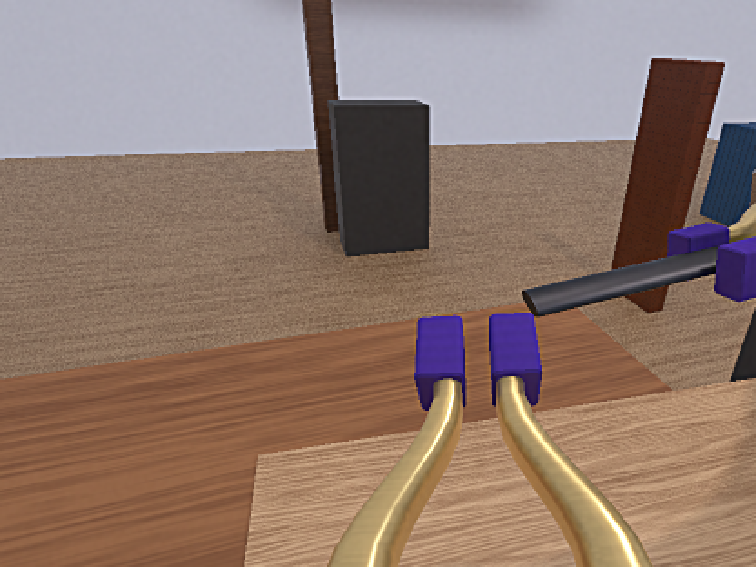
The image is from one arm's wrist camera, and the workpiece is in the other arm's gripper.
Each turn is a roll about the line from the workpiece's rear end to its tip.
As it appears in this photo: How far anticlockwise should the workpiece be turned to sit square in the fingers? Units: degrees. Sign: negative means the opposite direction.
19
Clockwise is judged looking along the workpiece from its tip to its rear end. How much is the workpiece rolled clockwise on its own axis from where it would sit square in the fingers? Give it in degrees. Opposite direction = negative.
19
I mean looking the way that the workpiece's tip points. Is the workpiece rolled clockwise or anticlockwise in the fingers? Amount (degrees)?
anticlockwise, 19°
